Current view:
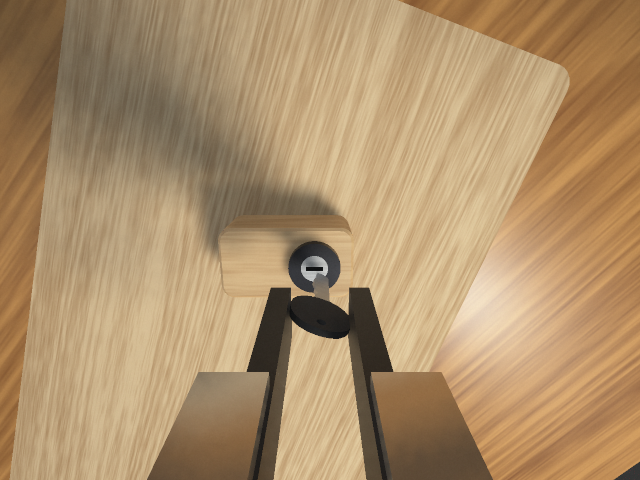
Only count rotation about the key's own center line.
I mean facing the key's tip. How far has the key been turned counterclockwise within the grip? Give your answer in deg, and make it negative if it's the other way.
19

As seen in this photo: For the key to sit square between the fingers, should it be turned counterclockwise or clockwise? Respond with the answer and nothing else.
counterclockwise
